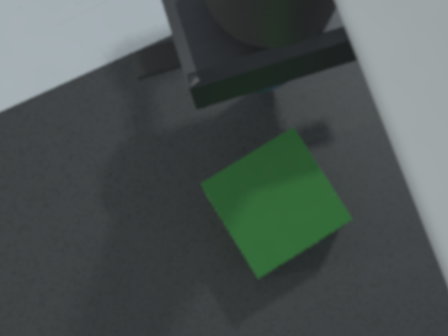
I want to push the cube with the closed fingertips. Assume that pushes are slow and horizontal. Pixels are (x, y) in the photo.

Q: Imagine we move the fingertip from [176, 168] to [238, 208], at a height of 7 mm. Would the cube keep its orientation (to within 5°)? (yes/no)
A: no
